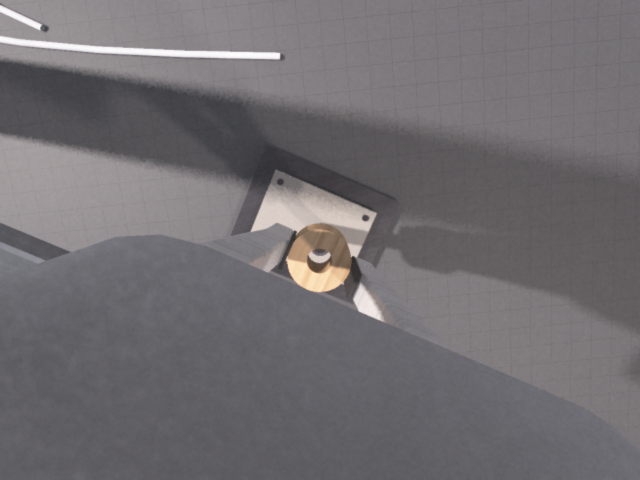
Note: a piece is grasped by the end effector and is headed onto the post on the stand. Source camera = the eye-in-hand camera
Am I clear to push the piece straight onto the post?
Yes. It's lined up and straight, so guide it straight on.
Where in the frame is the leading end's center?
[319, 251]
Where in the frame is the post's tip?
[320, 247]
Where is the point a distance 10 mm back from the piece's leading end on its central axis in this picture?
[319, 256]
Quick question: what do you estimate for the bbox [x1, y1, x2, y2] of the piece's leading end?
[290, 223, 348, 279]
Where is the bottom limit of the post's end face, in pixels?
[320, 253]
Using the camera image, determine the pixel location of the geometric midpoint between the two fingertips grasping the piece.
[320, 254]
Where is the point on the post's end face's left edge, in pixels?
[313, 247]
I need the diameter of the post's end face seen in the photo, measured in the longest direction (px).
13
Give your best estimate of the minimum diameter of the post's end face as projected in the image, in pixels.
13
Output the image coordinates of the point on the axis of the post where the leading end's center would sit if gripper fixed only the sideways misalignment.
[320, 251]
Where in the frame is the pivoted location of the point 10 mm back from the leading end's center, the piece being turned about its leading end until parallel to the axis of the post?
[319, 256]
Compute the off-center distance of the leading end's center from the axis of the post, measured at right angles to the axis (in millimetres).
0.3
